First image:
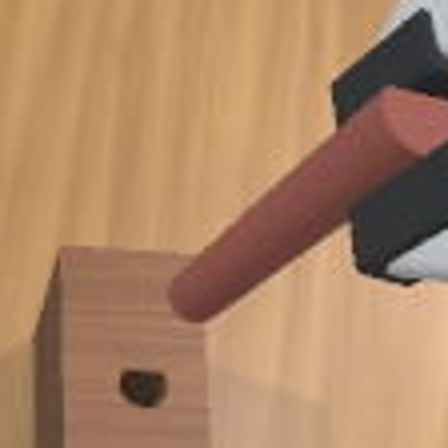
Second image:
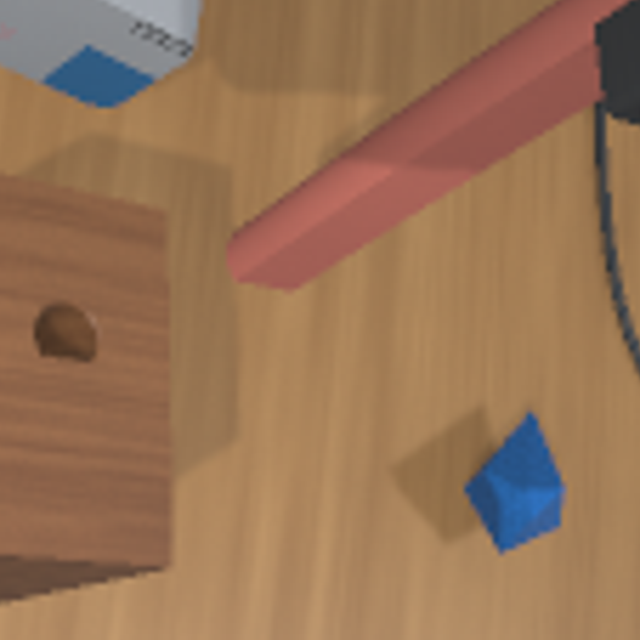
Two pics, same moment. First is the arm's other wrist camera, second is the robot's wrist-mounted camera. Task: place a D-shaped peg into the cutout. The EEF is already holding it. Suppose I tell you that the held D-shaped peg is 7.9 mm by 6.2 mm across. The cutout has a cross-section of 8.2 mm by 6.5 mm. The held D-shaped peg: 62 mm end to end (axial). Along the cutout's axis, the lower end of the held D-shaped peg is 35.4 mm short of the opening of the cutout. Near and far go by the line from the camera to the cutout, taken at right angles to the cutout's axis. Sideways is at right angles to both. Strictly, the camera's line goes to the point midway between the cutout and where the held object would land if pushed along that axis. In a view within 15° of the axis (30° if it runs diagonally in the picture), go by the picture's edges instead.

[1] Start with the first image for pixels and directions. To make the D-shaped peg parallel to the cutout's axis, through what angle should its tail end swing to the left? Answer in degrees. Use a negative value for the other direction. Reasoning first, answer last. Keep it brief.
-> Tip at (195, 296)
50 mm back along its center line: (359, 163)
If it were straight, that would be at (318, 110)
The difference has a component of 36.6 px to the right
At about 9.61 px/mm, that's 36.6 / 9.61 = 3.8 mm
Its tail end leans asin(3.8 / 50) = 4° that way, so its tip points to the left
Final answer: 4
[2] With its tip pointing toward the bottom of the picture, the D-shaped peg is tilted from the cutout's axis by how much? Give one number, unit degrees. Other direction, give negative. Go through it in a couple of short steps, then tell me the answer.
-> Tip at (195, 296)
50 mm back along its center line: (359, 163)
If it were straight, that would be at (318, 110)
The difference has a component of 46.0 px toward the bottom of the picture
At about 8.65 px/mm, that's 46.0 / 8.65 = 5.3 mm
Its tail end leans asin(5.3 / 50) = 6° that way, so its tip points toward the top of the picture
Final answer: -6
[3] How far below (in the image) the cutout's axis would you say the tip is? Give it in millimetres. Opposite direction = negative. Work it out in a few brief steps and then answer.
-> Tip at (195, 296), cutout at (143, 384)
Gap along the axis ≈ 35.4 mm
Pushed straight in, it lands at (143, 374)
Its miss has a component of 10.6 px toward the top of the picture
Scale that way ≈ 5.51 px/mm
Offset = 10.6 / 5.51 = 1.9 mm
Final answer: -1.9
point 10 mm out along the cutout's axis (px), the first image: (156, 366)
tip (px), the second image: (262, 264)
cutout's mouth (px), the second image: (67, 336)
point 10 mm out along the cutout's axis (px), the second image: (115, 313)
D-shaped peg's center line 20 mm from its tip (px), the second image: (393, 174)
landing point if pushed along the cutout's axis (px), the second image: (67, 352)
